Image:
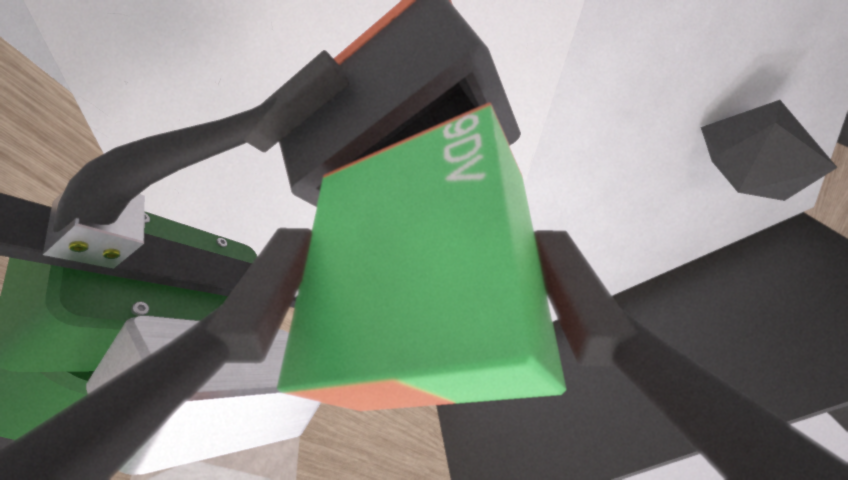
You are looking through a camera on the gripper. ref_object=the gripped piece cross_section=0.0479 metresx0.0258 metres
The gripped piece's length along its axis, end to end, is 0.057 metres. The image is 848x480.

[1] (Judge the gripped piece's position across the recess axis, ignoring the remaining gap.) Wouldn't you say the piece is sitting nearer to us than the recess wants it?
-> Yes
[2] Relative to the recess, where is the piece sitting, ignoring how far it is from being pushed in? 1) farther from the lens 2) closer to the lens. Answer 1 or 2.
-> 2
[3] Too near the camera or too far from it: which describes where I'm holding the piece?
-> Too near the camera.
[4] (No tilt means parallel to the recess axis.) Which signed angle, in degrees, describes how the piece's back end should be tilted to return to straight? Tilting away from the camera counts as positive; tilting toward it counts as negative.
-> +10°
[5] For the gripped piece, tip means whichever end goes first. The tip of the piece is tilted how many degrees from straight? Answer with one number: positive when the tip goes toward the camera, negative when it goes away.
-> -10°
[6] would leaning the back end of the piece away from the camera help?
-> yes
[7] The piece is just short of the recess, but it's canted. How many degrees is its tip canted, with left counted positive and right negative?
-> -20°
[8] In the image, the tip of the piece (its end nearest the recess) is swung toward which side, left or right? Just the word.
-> right
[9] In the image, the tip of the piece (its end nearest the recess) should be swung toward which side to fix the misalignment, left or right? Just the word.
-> left
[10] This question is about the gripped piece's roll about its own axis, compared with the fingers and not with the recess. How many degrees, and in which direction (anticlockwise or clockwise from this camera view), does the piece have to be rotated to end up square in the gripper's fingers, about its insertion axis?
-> 29°, clockwise
